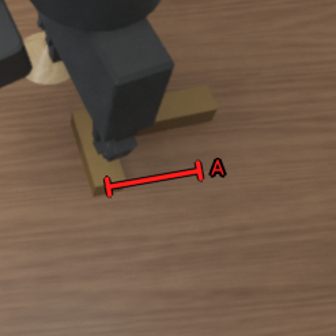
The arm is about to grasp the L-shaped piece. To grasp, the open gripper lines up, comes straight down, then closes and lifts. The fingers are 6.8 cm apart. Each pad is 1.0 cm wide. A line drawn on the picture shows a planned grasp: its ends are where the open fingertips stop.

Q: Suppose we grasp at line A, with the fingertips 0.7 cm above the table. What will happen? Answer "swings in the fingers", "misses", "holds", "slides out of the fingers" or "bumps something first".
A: bumps something first
